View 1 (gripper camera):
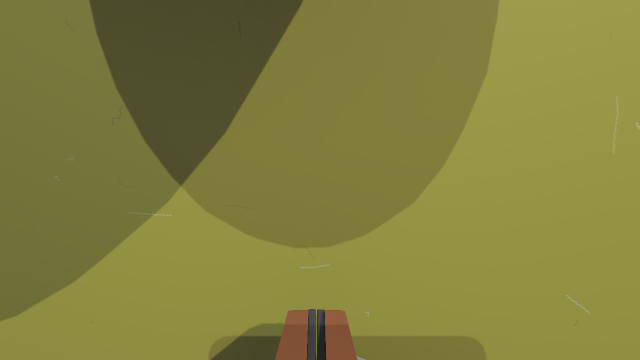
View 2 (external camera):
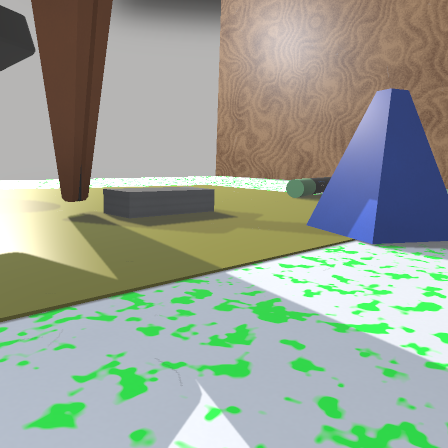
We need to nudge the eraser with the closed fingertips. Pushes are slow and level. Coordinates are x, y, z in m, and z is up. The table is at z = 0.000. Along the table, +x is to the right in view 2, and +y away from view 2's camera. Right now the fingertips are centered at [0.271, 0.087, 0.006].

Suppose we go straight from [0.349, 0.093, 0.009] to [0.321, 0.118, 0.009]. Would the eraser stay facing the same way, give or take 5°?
No
